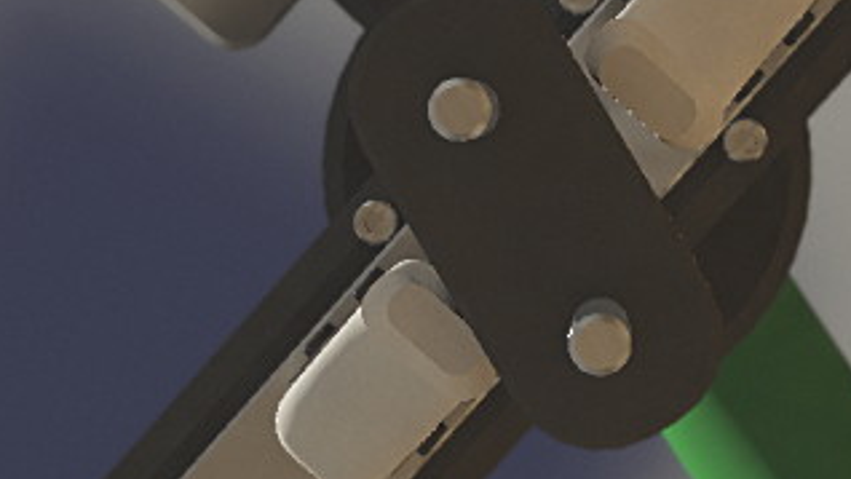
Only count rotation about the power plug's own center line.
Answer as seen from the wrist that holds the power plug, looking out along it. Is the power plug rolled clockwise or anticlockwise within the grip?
anticlockwise
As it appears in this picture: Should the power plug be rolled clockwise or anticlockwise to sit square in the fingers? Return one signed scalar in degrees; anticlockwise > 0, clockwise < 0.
17
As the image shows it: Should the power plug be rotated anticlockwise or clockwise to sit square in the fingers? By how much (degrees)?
17° anticlockwise
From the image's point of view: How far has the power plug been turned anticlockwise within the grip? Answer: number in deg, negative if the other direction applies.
-17
